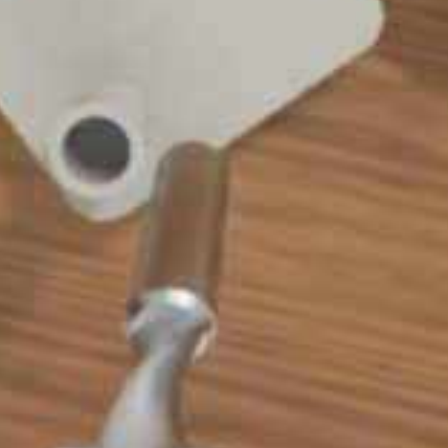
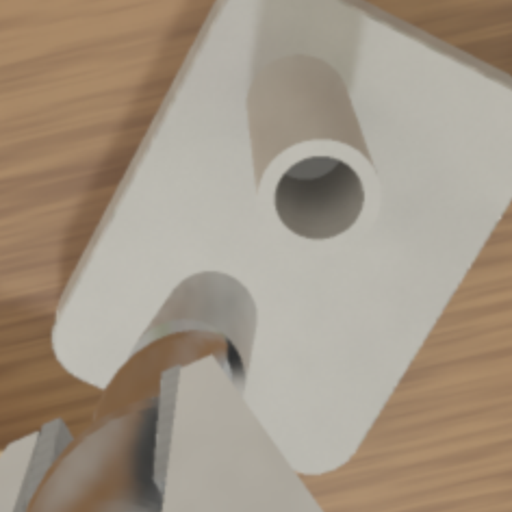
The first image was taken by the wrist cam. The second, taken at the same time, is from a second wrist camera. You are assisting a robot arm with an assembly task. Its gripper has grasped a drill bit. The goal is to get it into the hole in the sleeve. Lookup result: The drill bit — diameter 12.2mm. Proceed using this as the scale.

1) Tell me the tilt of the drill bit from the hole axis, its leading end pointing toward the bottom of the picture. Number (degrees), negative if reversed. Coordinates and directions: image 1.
-18
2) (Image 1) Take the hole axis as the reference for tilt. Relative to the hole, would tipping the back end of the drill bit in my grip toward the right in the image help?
Yes
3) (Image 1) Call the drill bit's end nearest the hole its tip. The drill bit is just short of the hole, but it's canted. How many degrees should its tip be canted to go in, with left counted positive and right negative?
+5°
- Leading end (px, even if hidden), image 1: (193,170)
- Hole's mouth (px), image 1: (96,151)
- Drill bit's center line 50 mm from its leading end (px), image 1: (165,362)
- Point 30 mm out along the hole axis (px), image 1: (80,181)
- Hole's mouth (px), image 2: (319,198)
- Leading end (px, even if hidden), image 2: (211,316)
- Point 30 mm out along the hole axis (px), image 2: (340,288)
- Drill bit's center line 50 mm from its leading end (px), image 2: (178,395)
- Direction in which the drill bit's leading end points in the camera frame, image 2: [0.03, -0.02, 1.00]
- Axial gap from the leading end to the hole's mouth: 20.8 mm
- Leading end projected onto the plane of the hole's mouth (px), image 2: (209,251)
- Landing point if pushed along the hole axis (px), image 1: (192,151)
